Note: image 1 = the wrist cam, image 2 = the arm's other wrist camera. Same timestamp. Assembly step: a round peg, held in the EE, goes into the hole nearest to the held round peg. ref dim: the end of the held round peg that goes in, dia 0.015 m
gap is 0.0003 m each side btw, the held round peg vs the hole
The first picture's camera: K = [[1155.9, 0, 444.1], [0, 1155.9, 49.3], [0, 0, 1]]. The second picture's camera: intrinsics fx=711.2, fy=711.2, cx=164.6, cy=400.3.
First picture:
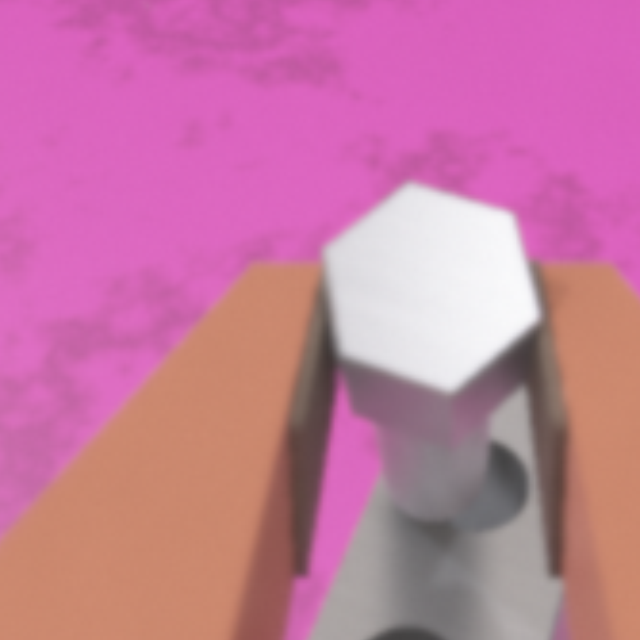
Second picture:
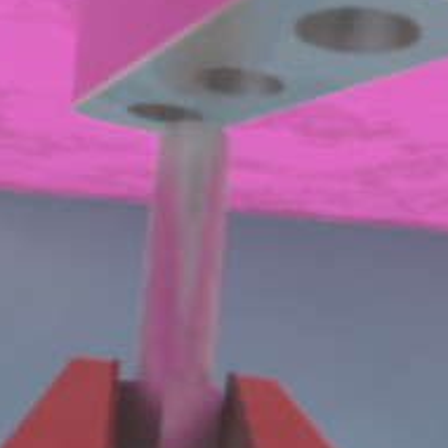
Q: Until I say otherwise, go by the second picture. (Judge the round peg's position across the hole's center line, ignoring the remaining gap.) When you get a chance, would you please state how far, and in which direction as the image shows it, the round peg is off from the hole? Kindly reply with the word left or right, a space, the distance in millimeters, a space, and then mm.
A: right 6.4 mm

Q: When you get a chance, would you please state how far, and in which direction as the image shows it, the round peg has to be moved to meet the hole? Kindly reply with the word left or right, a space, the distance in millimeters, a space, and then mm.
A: left 6.4 mm

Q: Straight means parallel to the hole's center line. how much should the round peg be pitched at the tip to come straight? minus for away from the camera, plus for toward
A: +20°

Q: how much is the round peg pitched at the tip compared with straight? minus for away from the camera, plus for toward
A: -20°
